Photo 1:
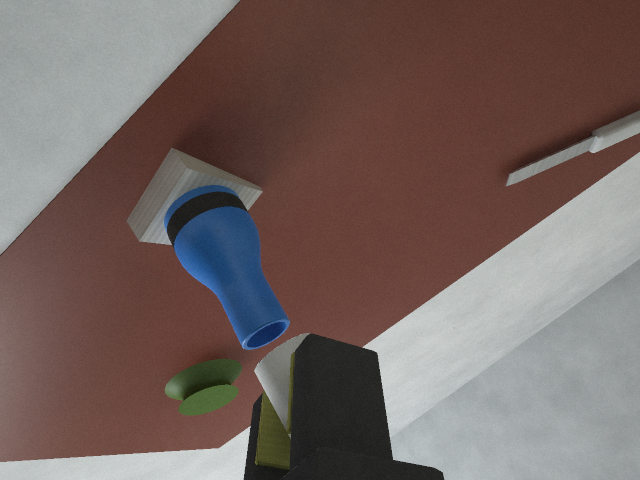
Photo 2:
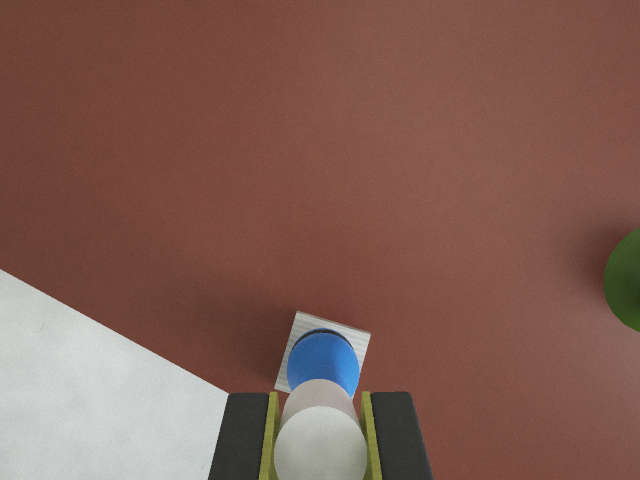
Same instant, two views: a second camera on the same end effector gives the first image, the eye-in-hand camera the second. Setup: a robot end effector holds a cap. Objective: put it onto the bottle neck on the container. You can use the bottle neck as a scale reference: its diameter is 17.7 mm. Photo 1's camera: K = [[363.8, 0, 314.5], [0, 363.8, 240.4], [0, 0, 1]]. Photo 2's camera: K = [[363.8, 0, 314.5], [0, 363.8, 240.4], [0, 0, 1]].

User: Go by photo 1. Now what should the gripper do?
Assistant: Swing the cap's back end 2° left and 3° toward the camera, pivoting on its leading end. Shift the cap 2.1 mm left and 0.7 mm away from the camera. Then push it straight on.
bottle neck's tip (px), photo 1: (267, 334)
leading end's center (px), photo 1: (283, 352)
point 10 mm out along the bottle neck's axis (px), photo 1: (280, 361)
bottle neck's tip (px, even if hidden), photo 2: (324, 409)
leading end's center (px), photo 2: (319, 415)
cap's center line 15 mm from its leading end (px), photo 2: (319, 436)
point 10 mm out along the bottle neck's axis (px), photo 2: (325, 422)
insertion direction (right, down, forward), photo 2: [0.01, 0.07, 1.00]
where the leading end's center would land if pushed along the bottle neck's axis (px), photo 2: (319, 405)
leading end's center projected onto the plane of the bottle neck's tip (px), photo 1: (272, 331)

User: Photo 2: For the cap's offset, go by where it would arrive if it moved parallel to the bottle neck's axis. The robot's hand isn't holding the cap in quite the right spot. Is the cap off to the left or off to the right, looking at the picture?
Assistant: It's off to the left.

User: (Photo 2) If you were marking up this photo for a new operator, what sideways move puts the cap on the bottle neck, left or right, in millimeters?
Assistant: Right, 1.8 mm
